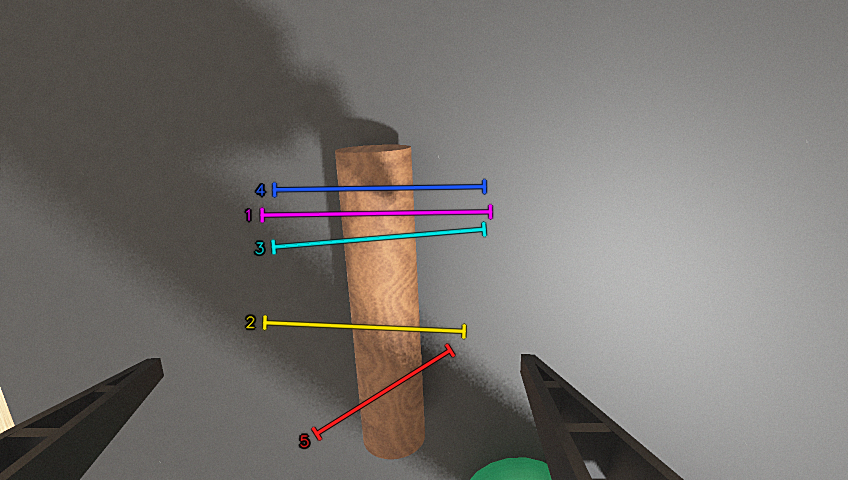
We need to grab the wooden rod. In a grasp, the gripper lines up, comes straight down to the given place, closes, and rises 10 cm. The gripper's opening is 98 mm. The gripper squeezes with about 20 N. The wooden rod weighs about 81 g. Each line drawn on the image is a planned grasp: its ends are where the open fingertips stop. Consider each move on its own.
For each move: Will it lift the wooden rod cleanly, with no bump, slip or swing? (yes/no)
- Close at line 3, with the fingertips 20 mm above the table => yes
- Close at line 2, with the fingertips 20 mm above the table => yes
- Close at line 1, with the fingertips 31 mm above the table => no
